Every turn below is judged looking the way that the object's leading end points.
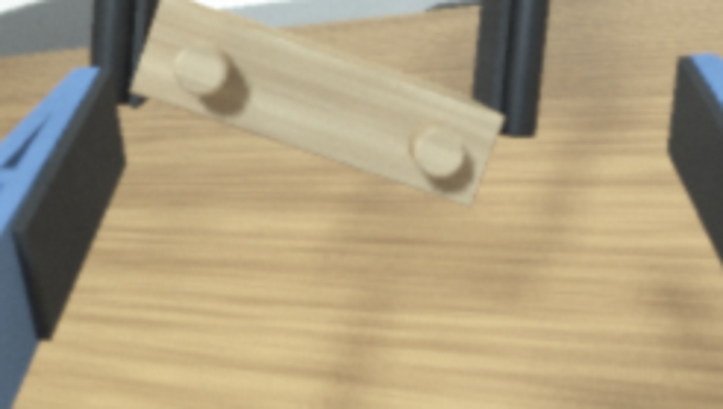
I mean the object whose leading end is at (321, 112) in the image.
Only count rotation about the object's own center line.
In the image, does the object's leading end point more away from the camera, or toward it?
toward
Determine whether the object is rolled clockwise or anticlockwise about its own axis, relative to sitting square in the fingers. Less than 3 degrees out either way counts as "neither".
anticlockwise
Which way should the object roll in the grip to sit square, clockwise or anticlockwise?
clockwise
